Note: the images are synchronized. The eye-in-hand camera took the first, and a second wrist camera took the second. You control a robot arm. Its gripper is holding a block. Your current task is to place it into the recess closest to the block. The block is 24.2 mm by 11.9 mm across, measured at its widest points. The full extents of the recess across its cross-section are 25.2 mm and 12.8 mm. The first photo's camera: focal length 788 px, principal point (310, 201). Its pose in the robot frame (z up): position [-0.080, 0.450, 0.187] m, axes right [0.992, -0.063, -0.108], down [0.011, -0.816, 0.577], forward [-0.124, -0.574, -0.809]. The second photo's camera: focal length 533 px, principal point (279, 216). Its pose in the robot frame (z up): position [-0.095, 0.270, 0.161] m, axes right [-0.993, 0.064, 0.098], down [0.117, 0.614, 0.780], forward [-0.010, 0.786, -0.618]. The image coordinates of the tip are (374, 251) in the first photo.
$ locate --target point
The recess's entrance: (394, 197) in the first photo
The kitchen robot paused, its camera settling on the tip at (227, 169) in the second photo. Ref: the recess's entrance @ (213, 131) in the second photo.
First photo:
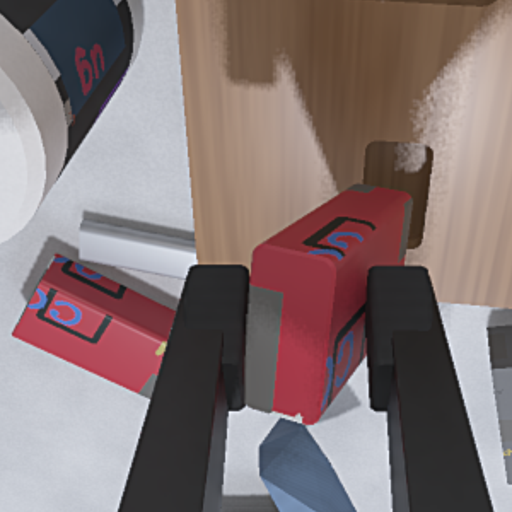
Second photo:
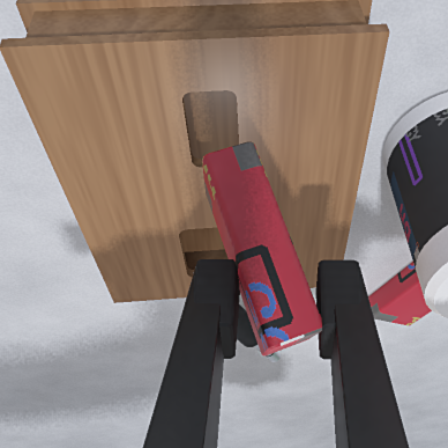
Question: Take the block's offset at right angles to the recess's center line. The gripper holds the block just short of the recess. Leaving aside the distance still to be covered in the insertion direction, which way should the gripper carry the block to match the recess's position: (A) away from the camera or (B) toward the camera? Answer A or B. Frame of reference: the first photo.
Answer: B

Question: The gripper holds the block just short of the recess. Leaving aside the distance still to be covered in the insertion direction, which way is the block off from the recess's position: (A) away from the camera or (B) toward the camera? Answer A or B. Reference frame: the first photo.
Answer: A

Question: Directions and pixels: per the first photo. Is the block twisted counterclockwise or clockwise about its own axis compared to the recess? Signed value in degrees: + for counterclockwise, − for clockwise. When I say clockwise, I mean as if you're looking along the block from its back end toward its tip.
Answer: 1

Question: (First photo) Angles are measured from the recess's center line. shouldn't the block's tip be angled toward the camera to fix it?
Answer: yes
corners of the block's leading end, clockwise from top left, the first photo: (352, 184), (411, 195), (395, 317), (338, 304)
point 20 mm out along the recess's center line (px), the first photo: (392, 263)
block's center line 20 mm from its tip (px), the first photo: (338, 285)
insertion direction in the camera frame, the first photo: [0.11, -0.58, 0.81]
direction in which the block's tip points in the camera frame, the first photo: [0.35, -0.21, 0.91]
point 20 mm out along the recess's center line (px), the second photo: (214, 191)
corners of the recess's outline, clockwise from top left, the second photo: (181, 92), (236, 89), (240, 164), (192, 167)
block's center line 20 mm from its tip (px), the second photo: (256, 248)
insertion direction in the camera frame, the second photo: [-0.10, -0.78, 0.62]
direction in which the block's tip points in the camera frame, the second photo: [-0.35, -0.90, 0.26]
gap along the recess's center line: 15.0 mm
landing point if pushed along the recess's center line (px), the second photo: (225, 125)
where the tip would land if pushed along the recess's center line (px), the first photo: (377, 203)

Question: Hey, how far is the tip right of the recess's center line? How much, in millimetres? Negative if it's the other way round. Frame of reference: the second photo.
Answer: 3.2
